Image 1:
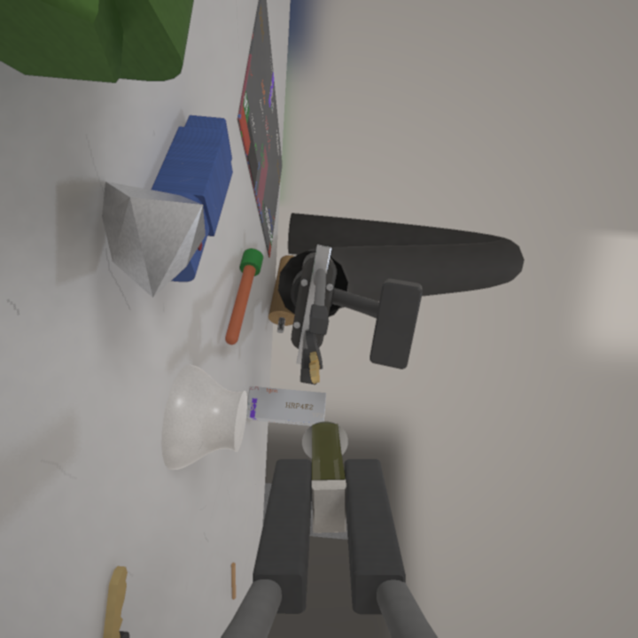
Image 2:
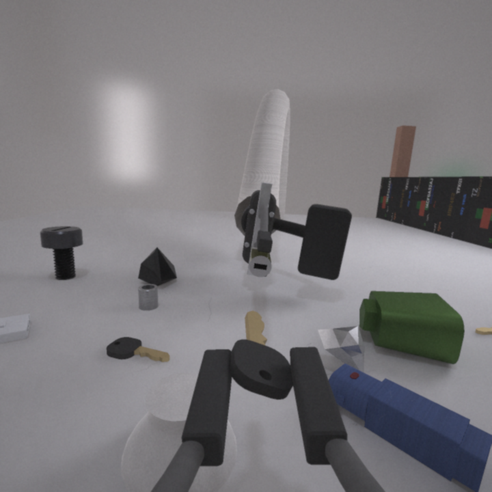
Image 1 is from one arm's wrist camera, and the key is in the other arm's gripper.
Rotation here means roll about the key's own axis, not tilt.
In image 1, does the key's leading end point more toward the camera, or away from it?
toward
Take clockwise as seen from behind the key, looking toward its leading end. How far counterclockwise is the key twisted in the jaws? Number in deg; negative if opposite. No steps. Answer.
-25.6
